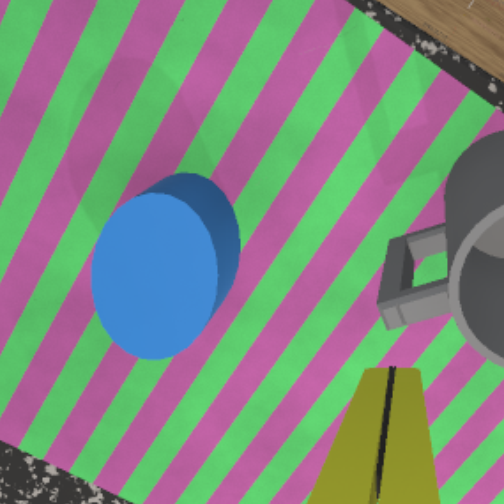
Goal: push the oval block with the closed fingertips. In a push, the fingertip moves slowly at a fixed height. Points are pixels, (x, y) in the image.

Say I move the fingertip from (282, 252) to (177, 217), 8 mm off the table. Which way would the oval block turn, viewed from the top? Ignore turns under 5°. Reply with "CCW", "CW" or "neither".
CCW
